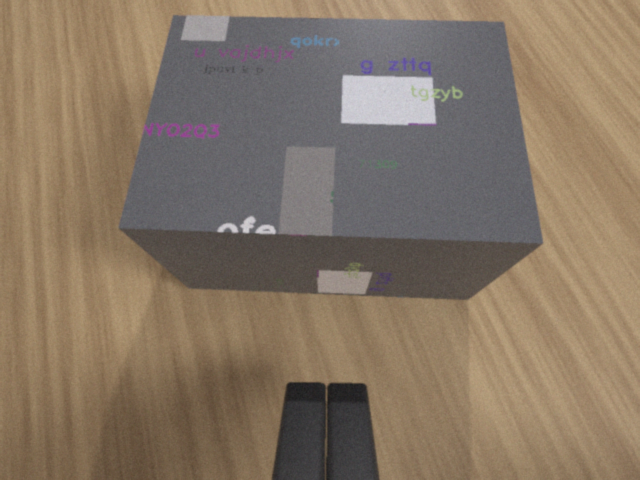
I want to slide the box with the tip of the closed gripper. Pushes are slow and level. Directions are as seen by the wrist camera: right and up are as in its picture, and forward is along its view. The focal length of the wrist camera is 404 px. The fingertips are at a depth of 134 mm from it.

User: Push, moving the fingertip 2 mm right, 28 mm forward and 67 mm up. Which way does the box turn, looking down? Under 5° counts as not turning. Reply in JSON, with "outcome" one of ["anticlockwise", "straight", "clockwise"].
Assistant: {"outcome": "straight"}

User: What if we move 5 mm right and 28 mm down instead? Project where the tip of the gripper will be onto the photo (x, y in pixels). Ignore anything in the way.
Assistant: (340, 479)

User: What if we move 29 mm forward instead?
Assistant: (325, 367)
